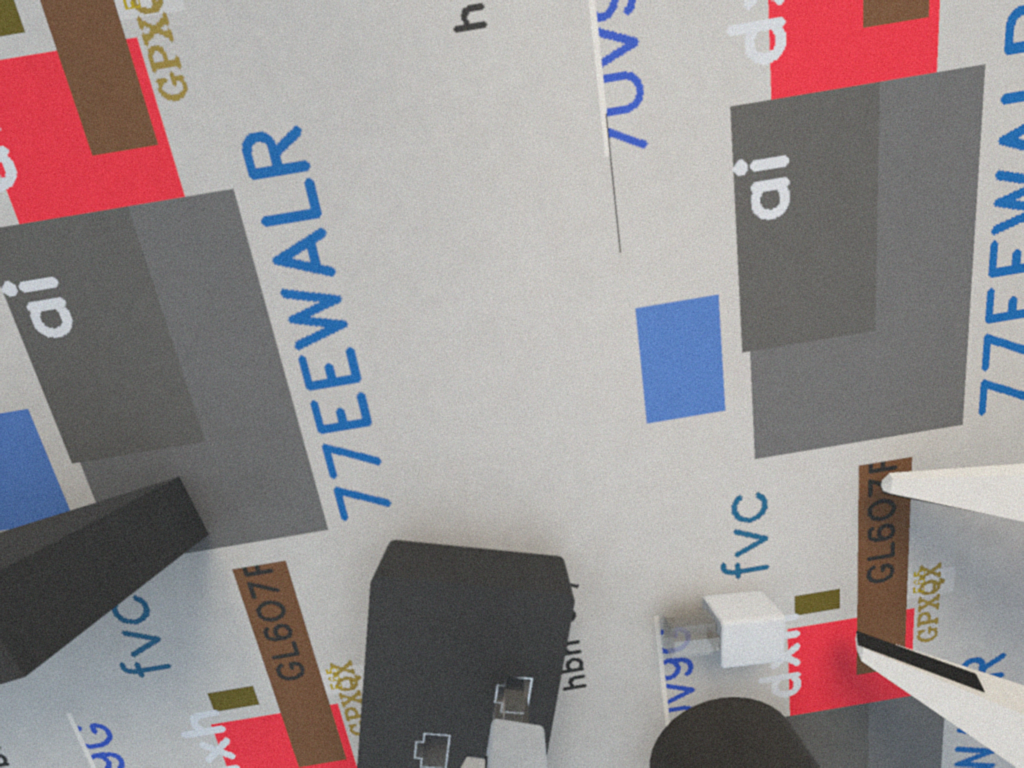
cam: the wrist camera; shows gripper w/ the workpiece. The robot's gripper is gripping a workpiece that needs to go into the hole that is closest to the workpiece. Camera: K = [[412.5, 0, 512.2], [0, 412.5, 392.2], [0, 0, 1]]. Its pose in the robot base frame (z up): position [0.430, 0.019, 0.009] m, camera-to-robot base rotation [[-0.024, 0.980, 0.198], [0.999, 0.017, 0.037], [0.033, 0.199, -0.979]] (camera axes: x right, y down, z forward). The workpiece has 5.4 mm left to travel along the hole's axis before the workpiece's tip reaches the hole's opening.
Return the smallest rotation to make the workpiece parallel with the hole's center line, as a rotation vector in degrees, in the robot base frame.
[-2, 11, 0]
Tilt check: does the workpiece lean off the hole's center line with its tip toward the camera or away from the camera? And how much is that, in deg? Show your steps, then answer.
Tip at (513, 709)
10 mm back along its center line: (513, 738)
If it were straight, that would be at (514, 744)
The difference has a component of 6.1 px toward the camera
At about 3.04 px/mm, that's 6.1 / 3.04 = 2.0 mm
Its rear end leans asin(2.0 / 10) = 12° that way, so its tip points away from the camera
So: 12° away
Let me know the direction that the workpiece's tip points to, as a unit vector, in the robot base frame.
[0.20, 0.04, -0.98]
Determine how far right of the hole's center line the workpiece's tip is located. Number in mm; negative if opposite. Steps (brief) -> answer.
Tip at (513, 709), hole at (516, 695)
Gap along the axis ≈ 5.4 mm
Pushed straight in, it lands at (512, 692)
Its miss has a component of 3.7 px left
Scale that way ≈ 3.29 px/mm
Offset = 3.7 / 3.29 = 1.1 mm
So: -1.1
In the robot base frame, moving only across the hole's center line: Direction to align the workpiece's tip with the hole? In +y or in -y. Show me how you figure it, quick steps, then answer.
Move right ≈ 1.1 mm, along [-0.06, 1.00, 0.00]
Move away from the camera ≈ 1.1 mm, along [1.00, 0.06, 0.00]
y: 1.1 × 1.0 + 1.1 × 0.06 = 1.2 mm
So: +y
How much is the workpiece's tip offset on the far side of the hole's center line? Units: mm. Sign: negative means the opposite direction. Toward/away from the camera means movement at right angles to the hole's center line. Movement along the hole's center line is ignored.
-1.1
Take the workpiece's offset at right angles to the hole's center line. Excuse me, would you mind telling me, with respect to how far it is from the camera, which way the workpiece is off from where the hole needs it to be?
Too near the camera
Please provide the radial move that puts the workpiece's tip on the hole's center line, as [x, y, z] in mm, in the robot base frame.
[1.0, 1.2, 0.0]
